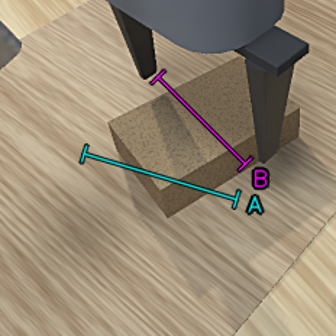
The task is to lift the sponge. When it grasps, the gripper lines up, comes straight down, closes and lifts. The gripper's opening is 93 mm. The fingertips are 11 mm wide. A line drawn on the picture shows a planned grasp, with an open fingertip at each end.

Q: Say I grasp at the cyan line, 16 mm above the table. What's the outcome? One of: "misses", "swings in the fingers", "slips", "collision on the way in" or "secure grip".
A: slips
